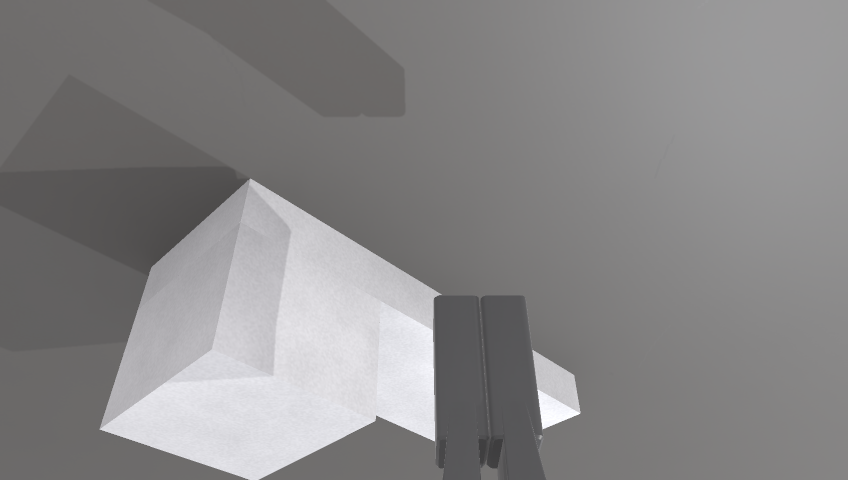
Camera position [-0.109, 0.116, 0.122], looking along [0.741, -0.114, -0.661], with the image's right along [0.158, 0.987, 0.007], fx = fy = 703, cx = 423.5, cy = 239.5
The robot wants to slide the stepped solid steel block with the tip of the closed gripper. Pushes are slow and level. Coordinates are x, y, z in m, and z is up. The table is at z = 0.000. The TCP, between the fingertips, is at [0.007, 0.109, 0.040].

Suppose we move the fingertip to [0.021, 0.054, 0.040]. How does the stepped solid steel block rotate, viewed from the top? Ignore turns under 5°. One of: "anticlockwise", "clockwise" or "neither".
anticlockwise

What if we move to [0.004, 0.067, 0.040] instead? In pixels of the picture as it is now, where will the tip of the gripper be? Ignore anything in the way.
[272, 323]

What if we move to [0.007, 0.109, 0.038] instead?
[477, 306]

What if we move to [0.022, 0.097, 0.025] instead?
[429, 301]

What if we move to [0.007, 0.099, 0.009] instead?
[426, 209]

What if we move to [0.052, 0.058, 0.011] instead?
[307, 337]

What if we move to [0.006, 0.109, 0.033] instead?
[475, 281]

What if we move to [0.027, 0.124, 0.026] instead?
[547, 307]

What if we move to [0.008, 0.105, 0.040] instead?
[457, 315]
